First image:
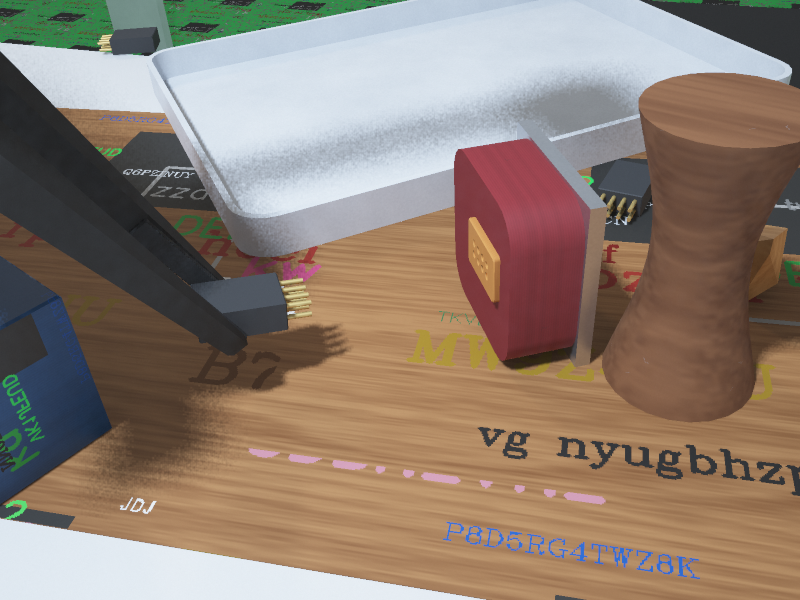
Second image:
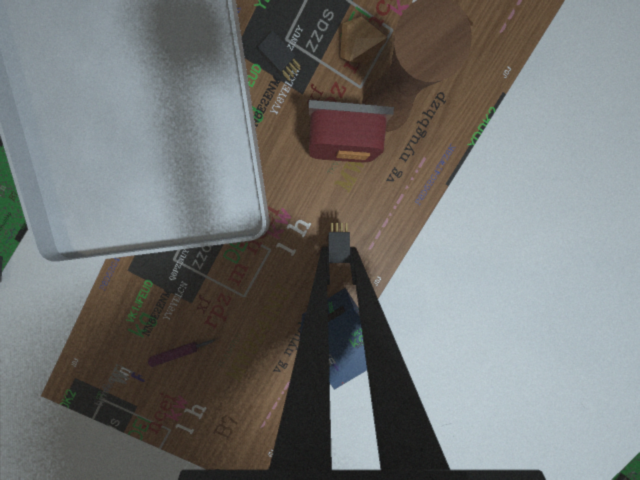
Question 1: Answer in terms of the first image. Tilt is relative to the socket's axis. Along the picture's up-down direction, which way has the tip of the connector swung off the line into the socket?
Downward
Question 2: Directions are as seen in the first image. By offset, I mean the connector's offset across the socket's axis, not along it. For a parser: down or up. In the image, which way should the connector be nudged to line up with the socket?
up
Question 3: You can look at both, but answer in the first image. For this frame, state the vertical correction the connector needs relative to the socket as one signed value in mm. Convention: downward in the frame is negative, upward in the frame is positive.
+1.3 mm
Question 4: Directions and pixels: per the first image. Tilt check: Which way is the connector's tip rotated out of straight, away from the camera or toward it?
The tip is rotated 6° away from the camera.
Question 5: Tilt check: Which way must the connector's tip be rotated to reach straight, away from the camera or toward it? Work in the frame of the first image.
The tip must be rotated 6° toward the camera.
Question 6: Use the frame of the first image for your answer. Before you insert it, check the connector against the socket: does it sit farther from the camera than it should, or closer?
Farther
